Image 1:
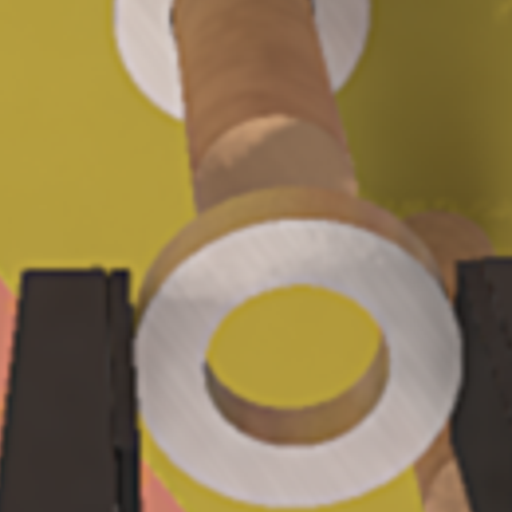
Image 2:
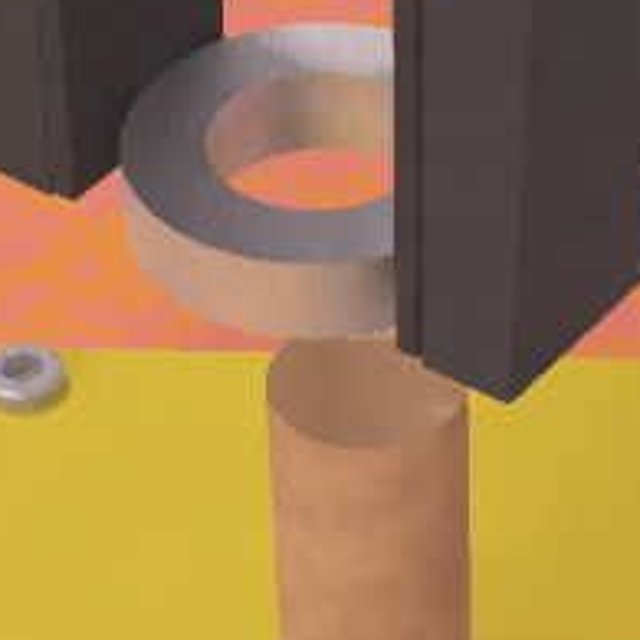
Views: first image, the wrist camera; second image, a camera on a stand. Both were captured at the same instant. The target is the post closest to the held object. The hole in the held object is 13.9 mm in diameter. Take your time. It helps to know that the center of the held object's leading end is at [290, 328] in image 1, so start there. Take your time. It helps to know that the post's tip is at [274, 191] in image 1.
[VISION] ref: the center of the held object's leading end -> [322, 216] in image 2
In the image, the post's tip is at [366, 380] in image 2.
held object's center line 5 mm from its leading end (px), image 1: [295, 360]
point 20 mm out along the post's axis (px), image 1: [295, 307]
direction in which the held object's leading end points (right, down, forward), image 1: [0.01, -0.42, 0.91]
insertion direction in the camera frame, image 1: [0.00, -0.43, 0.90]
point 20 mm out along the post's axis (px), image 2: [358, 138]
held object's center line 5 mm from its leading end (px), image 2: [319, 152]
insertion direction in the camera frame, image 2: [-0.02, 0.72, 0.70]
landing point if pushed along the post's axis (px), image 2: [331, 412]
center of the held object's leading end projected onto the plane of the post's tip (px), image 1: [273, 233]

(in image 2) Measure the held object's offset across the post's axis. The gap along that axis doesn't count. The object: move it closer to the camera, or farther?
Farther

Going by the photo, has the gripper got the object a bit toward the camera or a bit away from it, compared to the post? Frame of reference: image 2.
A bit toward the camera, 3.1 mm.

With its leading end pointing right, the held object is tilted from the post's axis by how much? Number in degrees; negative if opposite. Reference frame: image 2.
0

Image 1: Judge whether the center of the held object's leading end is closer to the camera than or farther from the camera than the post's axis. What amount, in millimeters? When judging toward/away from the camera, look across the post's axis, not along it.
3.8 mm farther
